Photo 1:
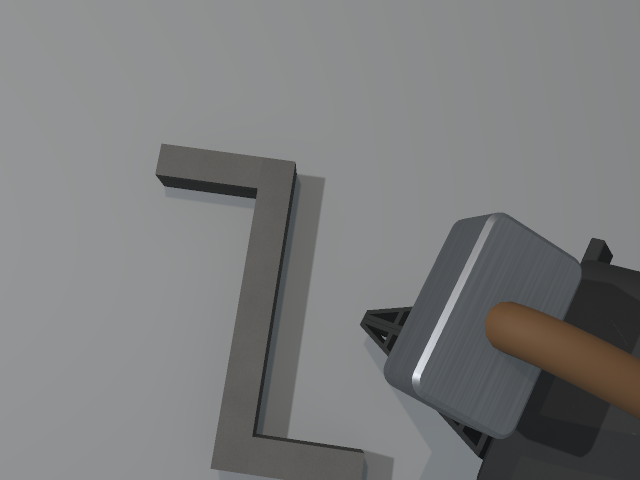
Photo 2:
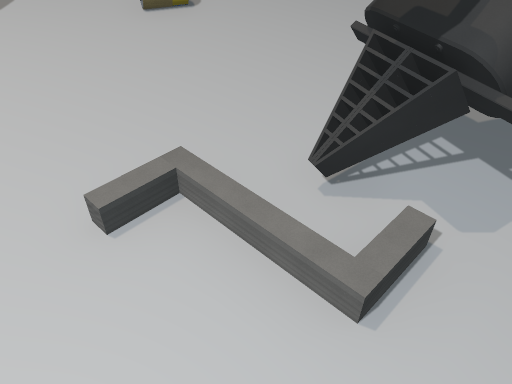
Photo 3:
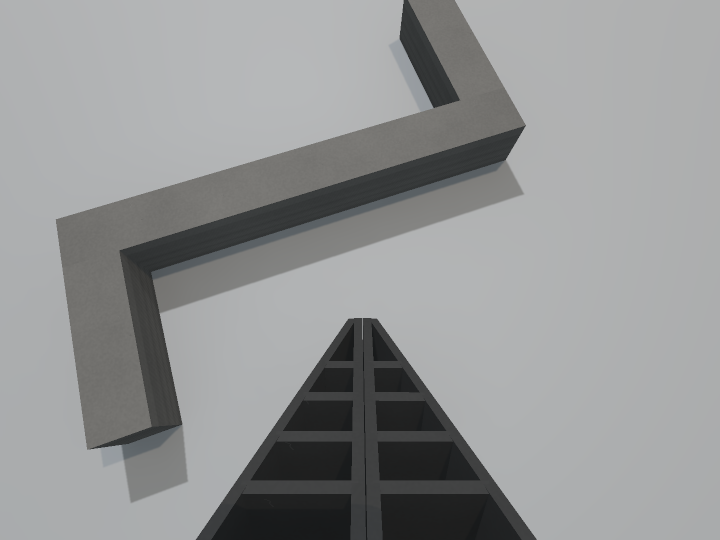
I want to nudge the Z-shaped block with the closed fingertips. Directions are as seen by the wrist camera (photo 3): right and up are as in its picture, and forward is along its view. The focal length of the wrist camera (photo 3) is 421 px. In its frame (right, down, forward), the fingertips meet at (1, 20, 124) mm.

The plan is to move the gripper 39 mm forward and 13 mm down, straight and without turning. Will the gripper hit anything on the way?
Yes.
